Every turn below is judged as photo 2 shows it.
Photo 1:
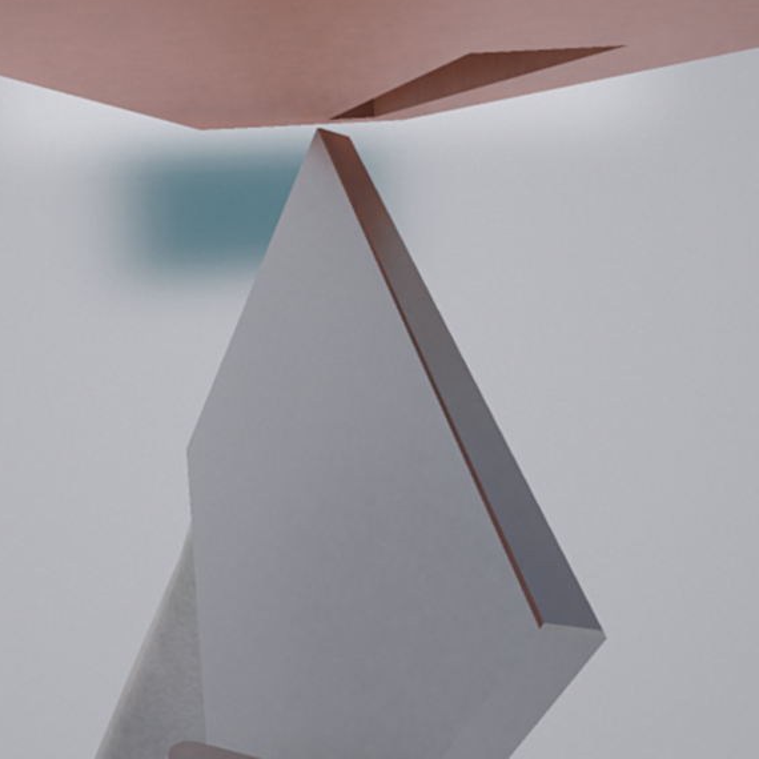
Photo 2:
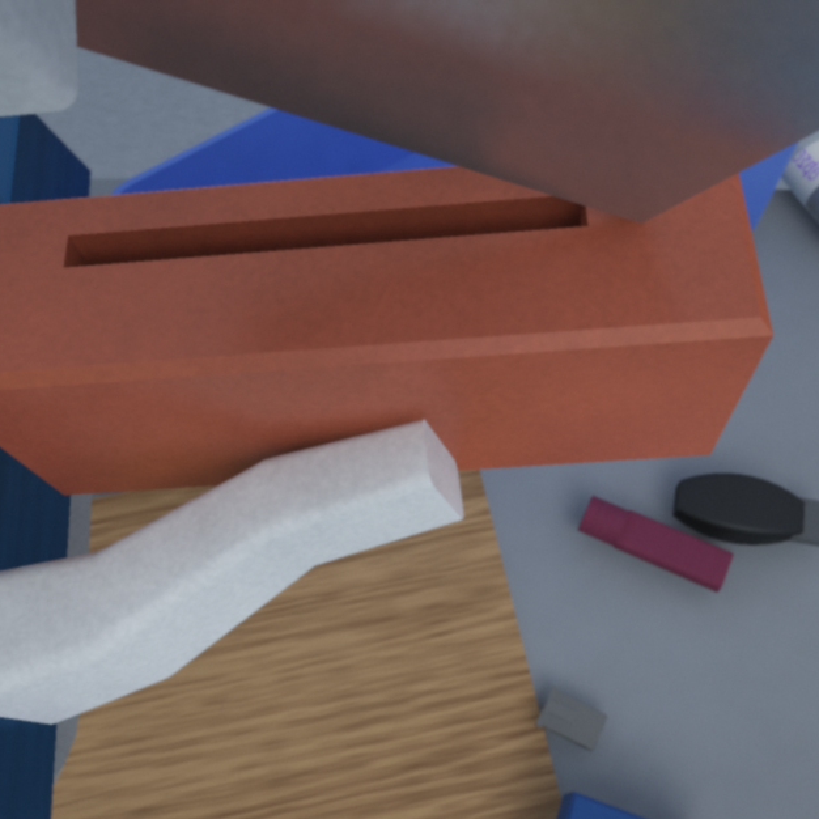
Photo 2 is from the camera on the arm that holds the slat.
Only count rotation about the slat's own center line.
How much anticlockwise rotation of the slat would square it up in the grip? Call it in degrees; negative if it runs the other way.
15
